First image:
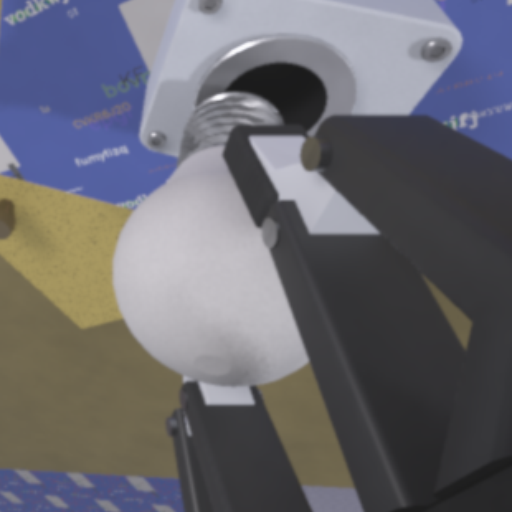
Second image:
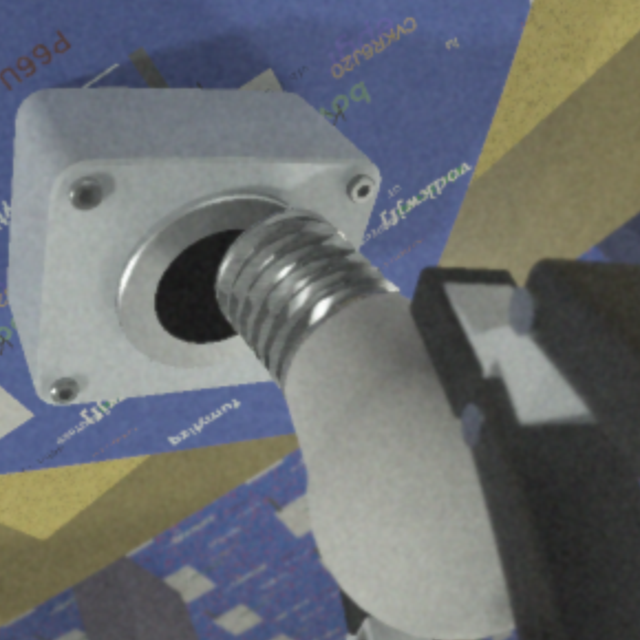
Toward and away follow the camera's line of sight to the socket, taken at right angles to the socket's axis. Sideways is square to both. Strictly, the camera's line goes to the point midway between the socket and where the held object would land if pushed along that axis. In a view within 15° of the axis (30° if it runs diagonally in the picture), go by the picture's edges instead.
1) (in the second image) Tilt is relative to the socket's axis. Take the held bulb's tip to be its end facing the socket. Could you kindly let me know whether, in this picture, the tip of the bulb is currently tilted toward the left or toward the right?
The tip is tilted toward the left.
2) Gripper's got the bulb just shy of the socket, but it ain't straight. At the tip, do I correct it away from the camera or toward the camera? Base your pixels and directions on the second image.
Away
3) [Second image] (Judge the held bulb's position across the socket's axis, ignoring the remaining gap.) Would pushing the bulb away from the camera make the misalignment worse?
No
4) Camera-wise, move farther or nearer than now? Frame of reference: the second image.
Farther
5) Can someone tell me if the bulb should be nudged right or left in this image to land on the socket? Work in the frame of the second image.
It should be nudged left.
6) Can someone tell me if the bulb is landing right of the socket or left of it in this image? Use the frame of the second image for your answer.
It's landing right of it.
